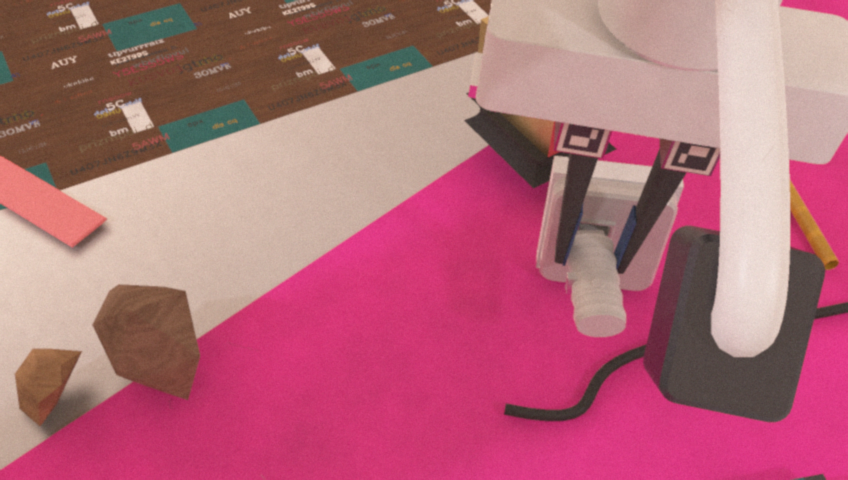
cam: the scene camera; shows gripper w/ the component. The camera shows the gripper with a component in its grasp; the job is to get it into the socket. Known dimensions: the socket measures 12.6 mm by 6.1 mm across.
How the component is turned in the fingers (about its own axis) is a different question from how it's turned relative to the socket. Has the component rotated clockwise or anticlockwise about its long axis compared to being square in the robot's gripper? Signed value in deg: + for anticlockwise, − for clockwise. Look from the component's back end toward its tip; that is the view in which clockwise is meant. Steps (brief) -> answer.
Across its tip, its midline runs from [573, 235] to [602, 235]
Square in the fingers, that would run from [573, 233] to [602, 236]
So it's rolled about 8° anticlockwise
So: 8
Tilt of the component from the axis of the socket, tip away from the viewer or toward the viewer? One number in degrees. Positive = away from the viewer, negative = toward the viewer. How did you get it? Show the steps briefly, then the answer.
Tip at [587, 235]
30 mm back along its center line: [595, 288]
If it were straight, that would be at [586, 292]
The difference has a component of 3.3 px toward the viewer
At about 1.65 px/mm, that's 3.3 / 1.65 = 2.0 mm
Its back end leans asin(2.0 / 30) = 4° that way, so its tip points away from the viewer
So: 4
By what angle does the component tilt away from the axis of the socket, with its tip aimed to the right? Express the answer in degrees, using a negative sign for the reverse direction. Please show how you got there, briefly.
Tip at [587, 235]
30 mm back along its center line: [595, 288]
If it were straight, that would be at [586, 292]
The difference has a component of 8.9 px to the right
At about 2.66 px/mm, that's 8.9 / 2.66 = 3.3 mm
Its back end leans asin(3.3 / 30) = 6° that way, so its tip points to the left
So: -6
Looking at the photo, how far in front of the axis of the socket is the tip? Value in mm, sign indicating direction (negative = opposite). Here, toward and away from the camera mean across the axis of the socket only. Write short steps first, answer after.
Tip at [587, 235], socket at [593, 230]
Gap along the axis ≈ 4.9 mm
Pushed straight in, it lands at [588, 226]
Its miss has a component of 4.1 px toward the viewer
Scale that way ≈ 1.66 px/mm
Offset = 4.1 / 1.66 = 2.5 mm
So: 2.5
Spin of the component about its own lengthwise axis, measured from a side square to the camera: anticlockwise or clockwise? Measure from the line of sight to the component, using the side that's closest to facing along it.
Clockwise
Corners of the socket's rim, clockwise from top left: [579, 223], [610, 227], [607, 237], [577, 234]
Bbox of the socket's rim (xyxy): [577, 223, 610, 237]
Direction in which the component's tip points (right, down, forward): [0.04, -0.69, 0.73]
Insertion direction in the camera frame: [0.14, -0.74, 0.66]
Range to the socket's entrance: 35.9 cm
